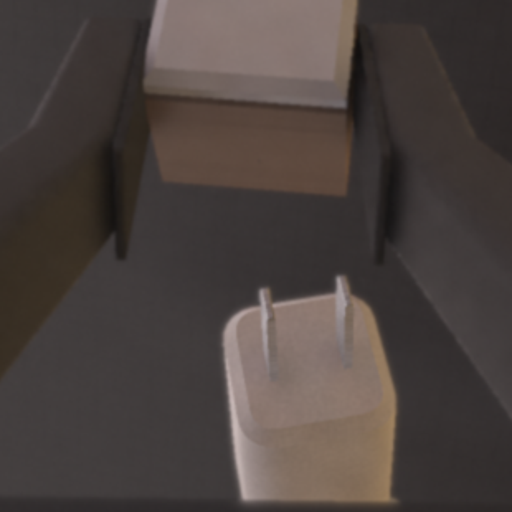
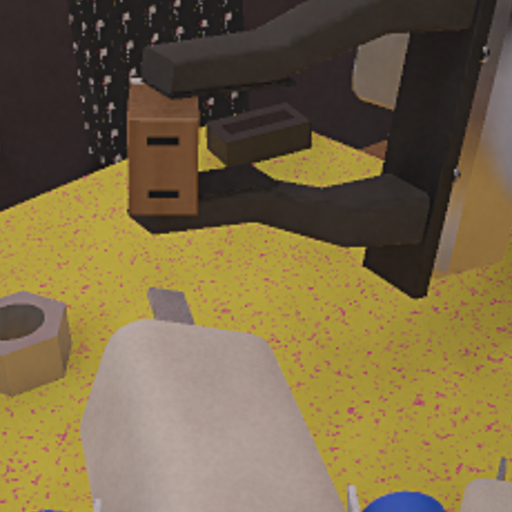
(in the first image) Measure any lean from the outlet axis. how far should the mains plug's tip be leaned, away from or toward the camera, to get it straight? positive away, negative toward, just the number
-11°

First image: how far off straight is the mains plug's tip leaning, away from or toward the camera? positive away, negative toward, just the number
+11°

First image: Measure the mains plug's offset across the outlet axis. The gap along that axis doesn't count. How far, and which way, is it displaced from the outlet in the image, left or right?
5 mm right

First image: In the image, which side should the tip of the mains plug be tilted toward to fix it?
Left
